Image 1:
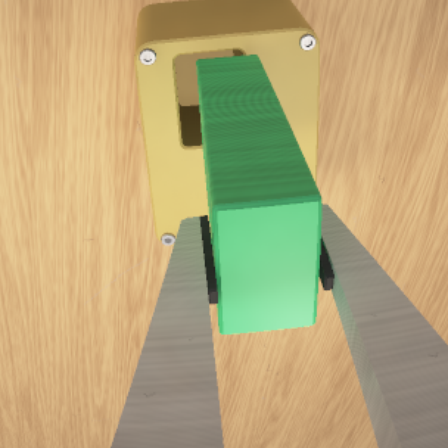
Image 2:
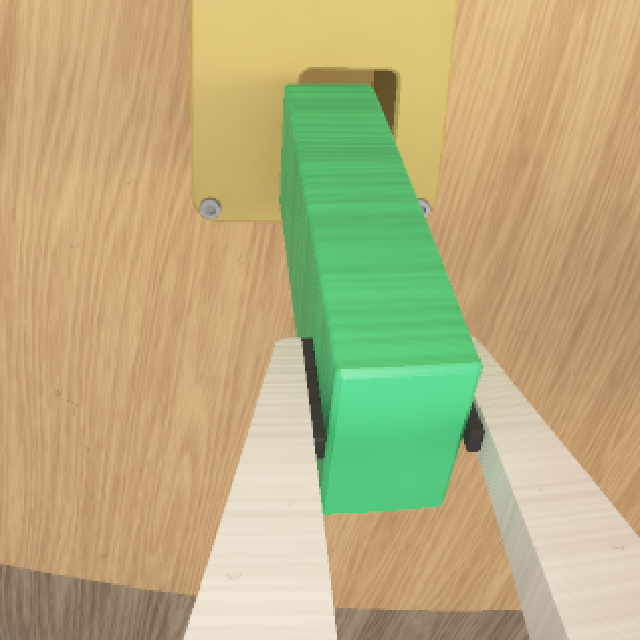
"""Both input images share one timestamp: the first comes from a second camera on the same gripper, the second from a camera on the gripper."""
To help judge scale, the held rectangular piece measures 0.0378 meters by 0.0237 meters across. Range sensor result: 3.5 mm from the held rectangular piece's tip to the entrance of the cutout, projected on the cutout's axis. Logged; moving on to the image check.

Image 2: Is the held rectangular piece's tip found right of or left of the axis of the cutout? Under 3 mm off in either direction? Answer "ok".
Left
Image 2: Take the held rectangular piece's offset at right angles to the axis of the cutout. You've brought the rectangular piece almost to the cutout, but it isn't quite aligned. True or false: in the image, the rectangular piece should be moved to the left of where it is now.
False
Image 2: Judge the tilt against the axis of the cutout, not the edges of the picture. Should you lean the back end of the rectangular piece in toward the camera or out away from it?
toward
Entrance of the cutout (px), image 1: x=212, y=100
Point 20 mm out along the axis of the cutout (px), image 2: x=355, y=170
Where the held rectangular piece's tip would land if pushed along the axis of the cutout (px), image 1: x=228, y=98
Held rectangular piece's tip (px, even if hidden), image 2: x=323, y=145
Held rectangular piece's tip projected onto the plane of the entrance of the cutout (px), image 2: x=322, y=140
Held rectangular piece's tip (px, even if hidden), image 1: x=230, y=102
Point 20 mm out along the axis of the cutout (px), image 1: x=217, y=125
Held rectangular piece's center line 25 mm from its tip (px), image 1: x=236, y=128
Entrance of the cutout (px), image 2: x=346, y=139
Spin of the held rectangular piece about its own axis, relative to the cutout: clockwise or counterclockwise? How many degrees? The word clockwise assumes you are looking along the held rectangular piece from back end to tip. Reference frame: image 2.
0 deg
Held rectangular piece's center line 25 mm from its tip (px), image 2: x=335, y=193
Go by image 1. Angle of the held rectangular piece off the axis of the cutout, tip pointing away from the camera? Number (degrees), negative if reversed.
6
